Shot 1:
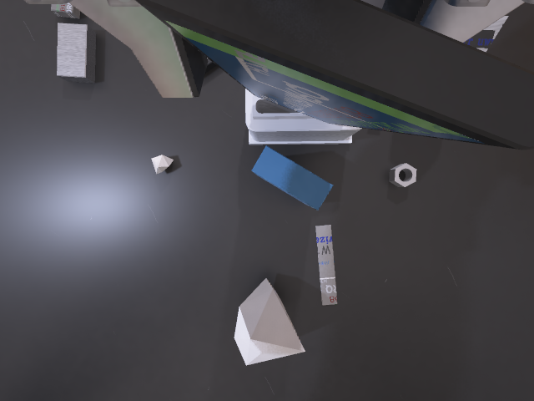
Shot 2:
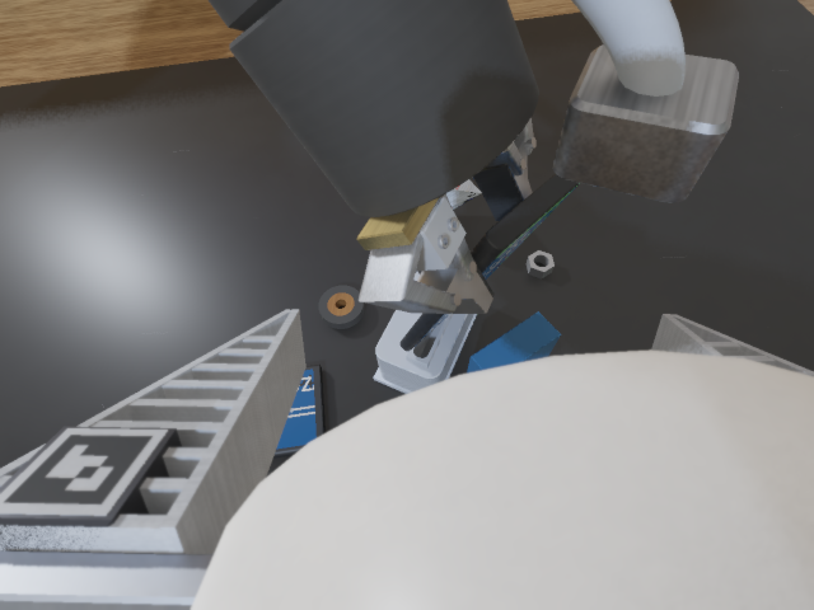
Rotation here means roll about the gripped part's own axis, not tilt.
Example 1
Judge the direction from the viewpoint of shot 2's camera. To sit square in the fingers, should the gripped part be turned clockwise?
No
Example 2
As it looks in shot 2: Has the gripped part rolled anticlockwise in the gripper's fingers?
No
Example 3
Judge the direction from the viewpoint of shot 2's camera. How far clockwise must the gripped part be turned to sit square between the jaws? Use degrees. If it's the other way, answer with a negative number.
-18.8
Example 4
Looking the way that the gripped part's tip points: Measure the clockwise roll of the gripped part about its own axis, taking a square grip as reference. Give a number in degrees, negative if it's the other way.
+18.8
